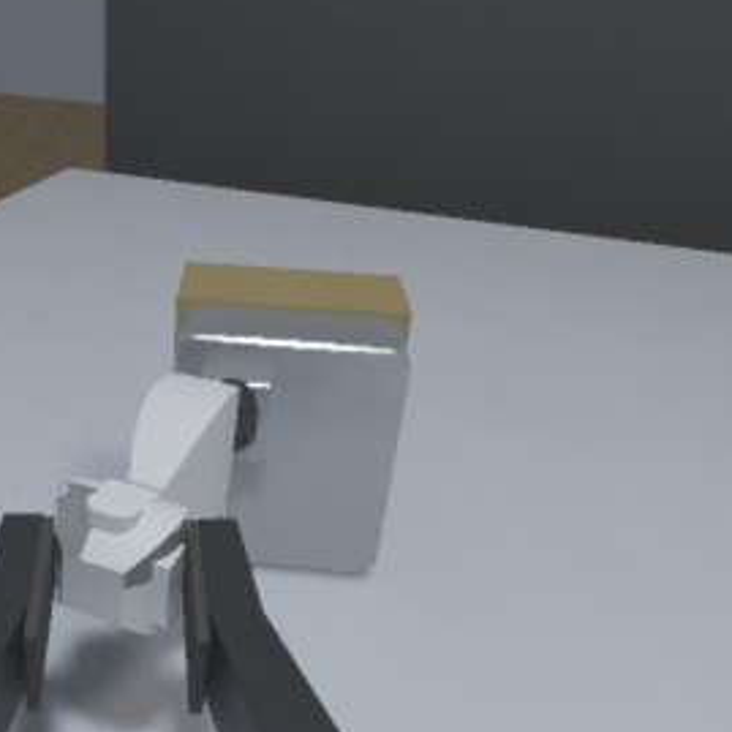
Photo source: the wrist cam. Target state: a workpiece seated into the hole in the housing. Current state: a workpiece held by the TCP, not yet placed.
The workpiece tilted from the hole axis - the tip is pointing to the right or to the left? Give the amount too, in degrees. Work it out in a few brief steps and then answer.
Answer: Tip at (234, 405)
50 mm back along its center line: (156, 506)
If it were straight, that would be at (223, 521)
The difference has a component of 68.4 px to the left
At about 4.85 px/mm, that's 68.4 / 4.85 = 14.1 mm
Its back end leans asin(14.1 / 50) = 16° that way, so its tip points to the right
Final answer: Right, 16 degrees
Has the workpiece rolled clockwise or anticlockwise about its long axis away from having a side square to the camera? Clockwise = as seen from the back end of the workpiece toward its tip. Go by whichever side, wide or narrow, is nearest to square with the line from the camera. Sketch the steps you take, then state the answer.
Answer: Across its tip, its midline runs from (214, 400) to (255, 410)
Square to the camera, that would run from (217, 391) to (251, 418)
So it's rolled about 27° anticlockwise
Final answer: Anticlockwise
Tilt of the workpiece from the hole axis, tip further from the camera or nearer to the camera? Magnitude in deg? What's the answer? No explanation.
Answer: Further, 1 degree
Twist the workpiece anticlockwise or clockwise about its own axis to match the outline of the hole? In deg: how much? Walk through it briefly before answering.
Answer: Across its tip, its midline runs from (214, 400) to (255, 410)
Matched to the hole, that would run from (214, 400) to (255, 409)
So it's rolled about 1° clockwise
Final answer: Anticlockwise, 1 degree
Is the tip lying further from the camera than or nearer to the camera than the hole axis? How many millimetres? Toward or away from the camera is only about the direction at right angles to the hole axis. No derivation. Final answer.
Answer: Nearer, 6.2 mm
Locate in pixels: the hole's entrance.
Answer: (233, 422)
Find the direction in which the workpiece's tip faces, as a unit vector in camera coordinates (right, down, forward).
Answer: [0.40, -0.41, 0.82]
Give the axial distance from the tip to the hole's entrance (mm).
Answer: 1.9 mm
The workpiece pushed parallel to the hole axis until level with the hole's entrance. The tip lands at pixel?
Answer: (234, 401)
